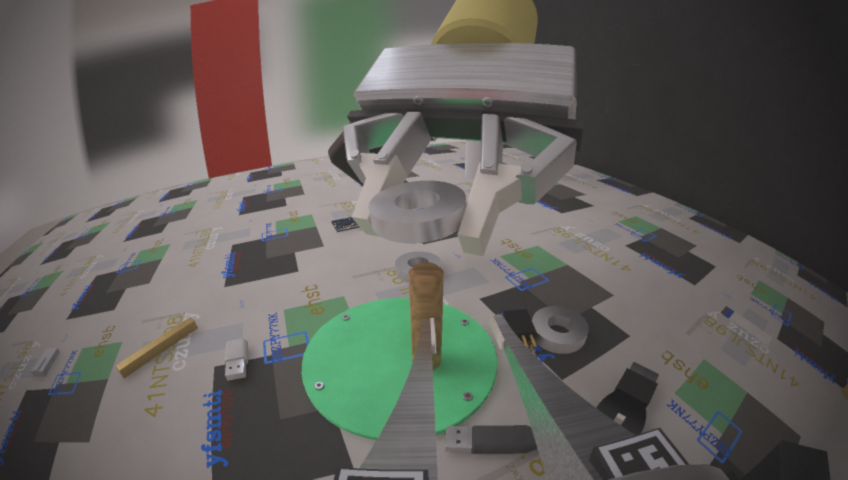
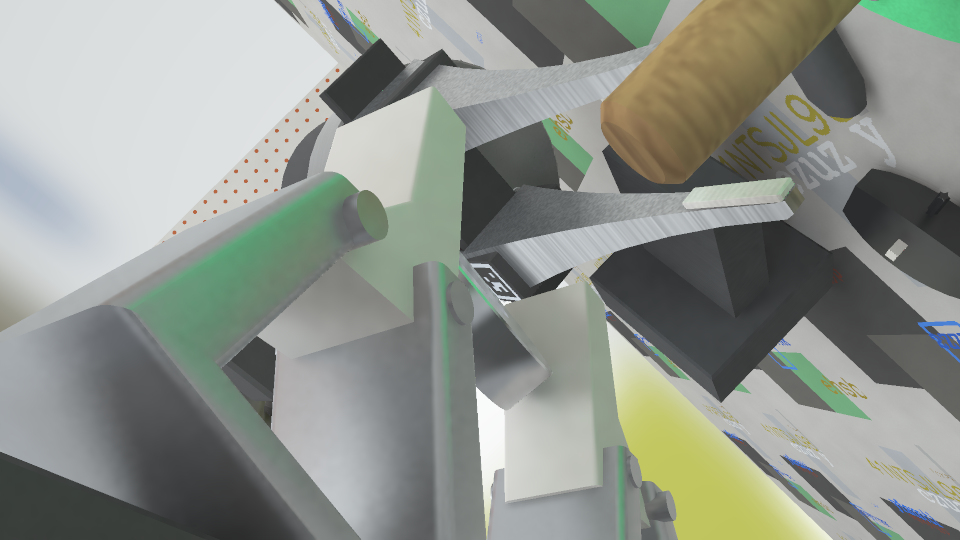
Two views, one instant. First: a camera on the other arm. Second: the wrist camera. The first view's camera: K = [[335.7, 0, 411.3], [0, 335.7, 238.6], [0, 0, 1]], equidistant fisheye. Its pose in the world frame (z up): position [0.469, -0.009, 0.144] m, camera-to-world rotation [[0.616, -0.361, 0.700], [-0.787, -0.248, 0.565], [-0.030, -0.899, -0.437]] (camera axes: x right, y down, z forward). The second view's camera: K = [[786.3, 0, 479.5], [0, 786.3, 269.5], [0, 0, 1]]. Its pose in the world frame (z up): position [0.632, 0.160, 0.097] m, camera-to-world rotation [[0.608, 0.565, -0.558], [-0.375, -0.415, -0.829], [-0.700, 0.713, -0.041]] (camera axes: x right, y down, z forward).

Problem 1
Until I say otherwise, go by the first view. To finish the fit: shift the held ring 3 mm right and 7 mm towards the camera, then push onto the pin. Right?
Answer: No. That move goes the wrong way. Tilt the held ring's tail end 5° right and 6° away from the camera, pivoting on its leading end. Shift the held ring 3 mm right and 7 mm away from the camera. Then push it straight on.
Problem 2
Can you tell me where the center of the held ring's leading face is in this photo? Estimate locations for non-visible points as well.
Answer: (419, 217)
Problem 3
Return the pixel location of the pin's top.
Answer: (426, 268)
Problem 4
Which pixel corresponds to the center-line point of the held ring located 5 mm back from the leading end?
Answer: (417, 206)
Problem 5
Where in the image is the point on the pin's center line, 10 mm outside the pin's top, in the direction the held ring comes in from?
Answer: (425, 249)
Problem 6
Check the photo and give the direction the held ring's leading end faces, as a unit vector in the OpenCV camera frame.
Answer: [0.11, 0.85, 0.52]
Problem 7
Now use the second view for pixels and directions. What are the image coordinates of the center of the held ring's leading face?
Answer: (470, 271)
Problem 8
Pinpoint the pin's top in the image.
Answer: (632, 153)
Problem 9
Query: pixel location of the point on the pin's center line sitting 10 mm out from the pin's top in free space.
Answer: (582, 203)
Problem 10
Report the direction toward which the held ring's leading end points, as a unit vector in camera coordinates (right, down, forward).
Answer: [0.78, -0.63, -0.03]
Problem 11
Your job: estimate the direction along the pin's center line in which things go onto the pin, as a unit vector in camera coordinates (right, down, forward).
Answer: [0.70, -0.71, 0.04]
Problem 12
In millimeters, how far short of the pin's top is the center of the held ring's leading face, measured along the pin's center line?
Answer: 27 mm
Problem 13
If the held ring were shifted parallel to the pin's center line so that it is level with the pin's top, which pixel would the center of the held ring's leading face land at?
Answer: (601, 137)
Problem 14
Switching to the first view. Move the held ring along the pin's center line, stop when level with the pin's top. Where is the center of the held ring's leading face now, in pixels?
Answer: (420, 276)
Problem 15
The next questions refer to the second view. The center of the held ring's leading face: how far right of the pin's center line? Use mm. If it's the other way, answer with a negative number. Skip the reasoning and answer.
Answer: -5
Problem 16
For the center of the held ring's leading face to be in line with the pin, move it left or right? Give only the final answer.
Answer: Right
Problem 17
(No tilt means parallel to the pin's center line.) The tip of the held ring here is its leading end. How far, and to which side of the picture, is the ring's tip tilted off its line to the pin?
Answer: 6° to the right
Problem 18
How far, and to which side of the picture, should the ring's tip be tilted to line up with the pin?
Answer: 6° to the left
